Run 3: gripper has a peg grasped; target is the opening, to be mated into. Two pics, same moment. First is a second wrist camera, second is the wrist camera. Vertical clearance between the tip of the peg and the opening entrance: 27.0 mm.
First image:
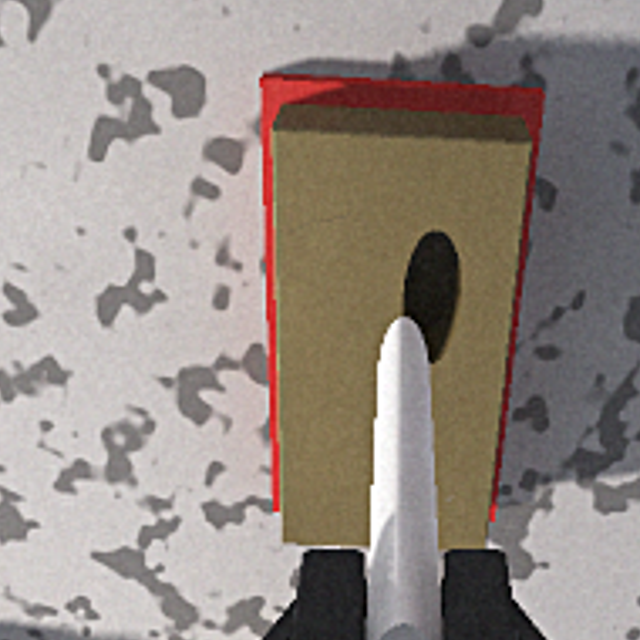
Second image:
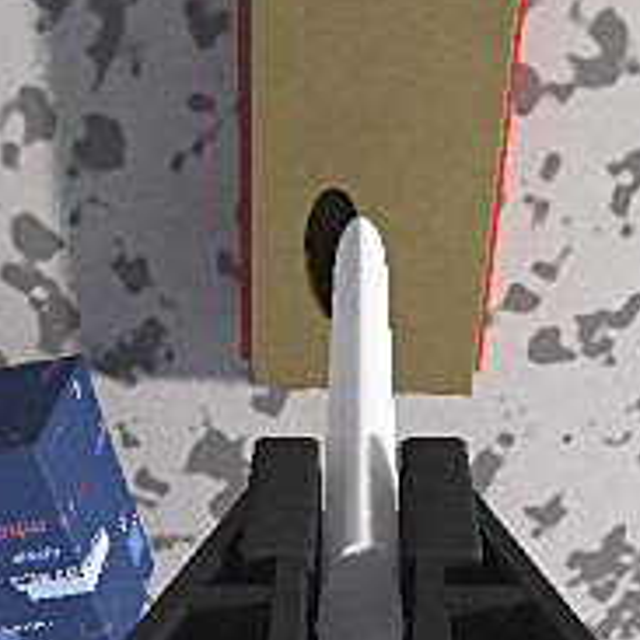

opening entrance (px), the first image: [432, 299]
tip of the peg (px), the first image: [404, 384]
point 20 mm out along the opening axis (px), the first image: [435, 341]
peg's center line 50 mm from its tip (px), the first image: [404, 532]
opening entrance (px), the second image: [332, 255]
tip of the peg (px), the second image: [360, 285]
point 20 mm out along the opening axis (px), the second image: [329, 296]
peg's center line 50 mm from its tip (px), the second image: [360, 442]
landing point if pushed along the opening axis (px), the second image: [360, 231]
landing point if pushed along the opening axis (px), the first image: [403, 324]

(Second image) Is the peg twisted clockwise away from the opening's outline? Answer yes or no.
No

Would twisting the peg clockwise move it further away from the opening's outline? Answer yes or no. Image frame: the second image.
No

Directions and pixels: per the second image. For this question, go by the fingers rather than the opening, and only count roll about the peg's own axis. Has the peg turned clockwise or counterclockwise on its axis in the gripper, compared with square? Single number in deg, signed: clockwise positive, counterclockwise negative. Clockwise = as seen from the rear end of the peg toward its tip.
0

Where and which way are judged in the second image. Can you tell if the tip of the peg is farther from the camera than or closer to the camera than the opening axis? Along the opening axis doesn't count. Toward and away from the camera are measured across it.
closer

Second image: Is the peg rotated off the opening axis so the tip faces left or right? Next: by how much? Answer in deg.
0 degrees

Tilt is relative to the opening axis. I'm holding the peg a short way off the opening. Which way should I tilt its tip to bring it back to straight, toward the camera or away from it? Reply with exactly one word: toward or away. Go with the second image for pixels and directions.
away

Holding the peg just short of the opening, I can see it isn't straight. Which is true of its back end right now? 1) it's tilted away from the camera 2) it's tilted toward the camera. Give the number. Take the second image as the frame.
1

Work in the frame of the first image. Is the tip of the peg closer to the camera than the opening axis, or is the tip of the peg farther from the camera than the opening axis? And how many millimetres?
farther, 4.3 mm

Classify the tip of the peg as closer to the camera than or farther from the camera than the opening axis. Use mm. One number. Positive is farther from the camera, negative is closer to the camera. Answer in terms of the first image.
+4.3
